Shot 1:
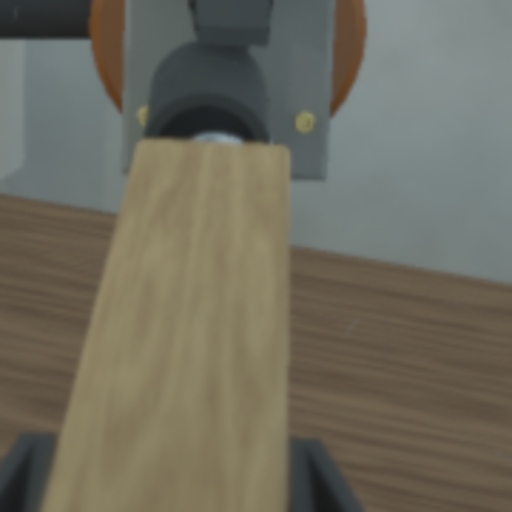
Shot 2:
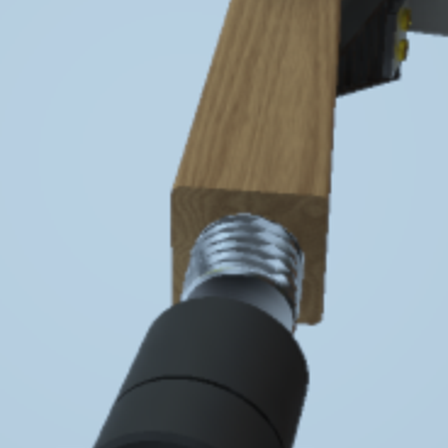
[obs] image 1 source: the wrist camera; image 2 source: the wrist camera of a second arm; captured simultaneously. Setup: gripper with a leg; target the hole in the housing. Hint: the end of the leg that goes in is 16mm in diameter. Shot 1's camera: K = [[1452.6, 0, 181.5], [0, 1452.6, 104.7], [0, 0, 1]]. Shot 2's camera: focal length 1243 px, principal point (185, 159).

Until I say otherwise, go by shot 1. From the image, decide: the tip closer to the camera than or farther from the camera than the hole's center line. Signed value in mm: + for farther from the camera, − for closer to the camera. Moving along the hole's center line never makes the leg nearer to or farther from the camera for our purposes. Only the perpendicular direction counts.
-1.0

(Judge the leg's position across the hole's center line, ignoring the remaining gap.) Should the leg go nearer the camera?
No

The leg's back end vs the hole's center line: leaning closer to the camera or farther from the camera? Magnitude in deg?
6° closer

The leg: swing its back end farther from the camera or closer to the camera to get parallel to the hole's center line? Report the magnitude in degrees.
6° farther

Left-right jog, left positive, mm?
1.6 mm

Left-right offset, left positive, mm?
-1.6 mm

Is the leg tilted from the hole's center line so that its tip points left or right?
Right
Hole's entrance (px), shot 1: (206, 152)
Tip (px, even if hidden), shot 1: (214, 180)
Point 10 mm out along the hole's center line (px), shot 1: (204, 179)
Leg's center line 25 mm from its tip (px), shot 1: (207, 242)
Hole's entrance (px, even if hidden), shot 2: (224, 368)
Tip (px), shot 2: (237, 319)
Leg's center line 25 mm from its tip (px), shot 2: (255, 215)
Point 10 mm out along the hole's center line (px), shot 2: (241, 321)
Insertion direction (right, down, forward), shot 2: [-0.25, 0.46, -0.85]
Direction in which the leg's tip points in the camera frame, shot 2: [-0.14, 0.50, -0.85]
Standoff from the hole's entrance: 12.3 mm
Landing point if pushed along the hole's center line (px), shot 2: (216, 377)
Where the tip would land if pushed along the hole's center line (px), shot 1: (215, 147)
